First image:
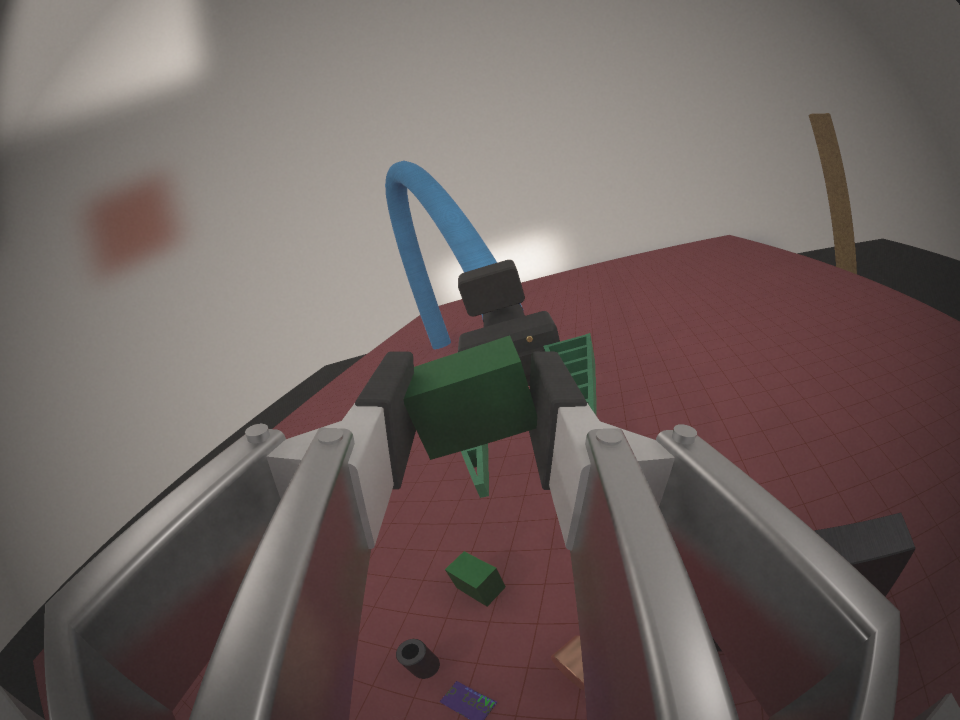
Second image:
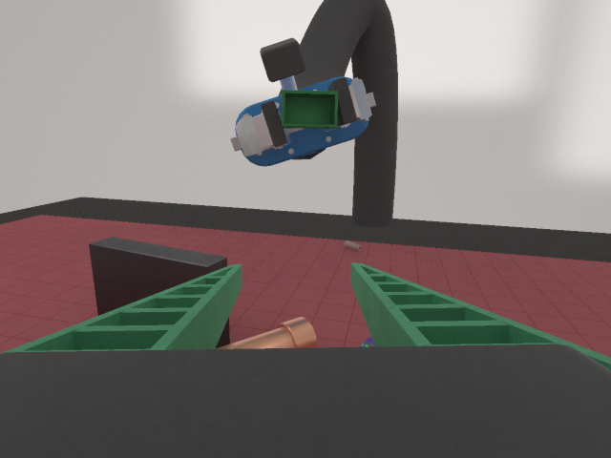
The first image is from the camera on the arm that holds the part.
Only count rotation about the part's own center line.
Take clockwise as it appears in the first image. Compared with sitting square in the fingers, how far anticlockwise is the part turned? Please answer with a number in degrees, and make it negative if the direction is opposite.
18
